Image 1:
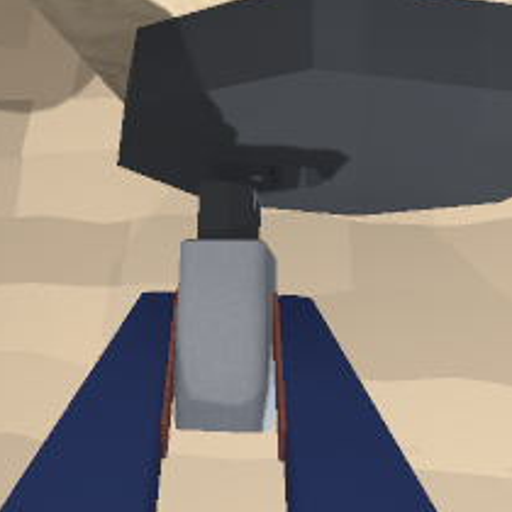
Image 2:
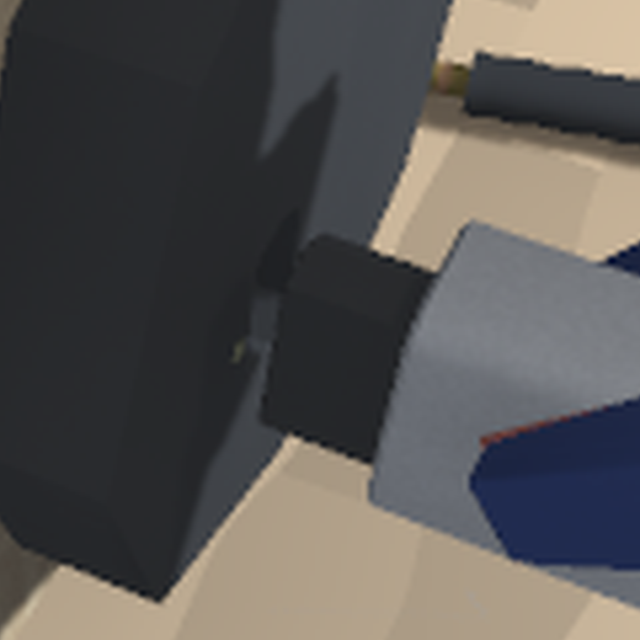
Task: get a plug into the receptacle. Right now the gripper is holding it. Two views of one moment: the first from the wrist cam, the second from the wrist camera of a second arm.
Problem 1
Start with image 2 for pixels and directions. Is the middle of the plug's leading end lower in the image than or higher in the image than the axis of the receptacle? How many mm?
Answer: lower, 1.8 mm
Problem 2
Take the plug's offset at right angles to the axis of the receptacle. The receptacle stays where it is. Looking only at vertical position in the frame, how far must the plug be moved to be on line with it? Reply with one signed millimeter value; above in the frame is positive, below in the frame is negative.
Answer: +1.8 mm
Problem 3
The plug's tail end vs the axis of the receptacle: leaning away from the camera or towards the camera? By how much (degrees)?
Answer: away, 2°
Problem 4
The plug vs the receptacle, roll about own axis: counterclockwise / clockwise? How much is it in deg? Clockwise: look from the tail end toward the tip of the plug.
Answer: clockwise, 3°
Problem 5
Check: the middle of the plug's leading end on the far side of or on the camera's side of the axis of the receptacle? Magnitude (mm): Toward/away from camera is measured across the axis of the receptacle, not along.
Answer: camera's side, 14.9 mm
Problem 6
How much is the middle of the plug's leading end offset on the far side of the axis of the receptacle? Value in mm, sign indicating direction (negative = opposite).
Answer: -14.9
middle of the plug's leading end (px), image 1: (232,191)
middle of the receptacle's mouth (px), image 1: (294,177)
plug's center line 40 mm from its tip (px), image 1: (226,422)
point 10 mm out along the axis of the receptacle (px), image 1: (294,226)
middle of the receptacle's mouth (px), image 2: (272,289)
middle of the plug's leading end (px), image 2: (290,318)
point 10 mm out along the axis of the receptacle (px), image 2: (375,326)
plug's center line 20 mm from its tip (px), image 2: (519,402)
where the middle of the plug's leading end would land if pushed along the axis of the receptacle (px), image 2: (231,296)
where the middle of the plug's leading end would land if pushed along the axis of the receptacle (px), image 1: (233,164)
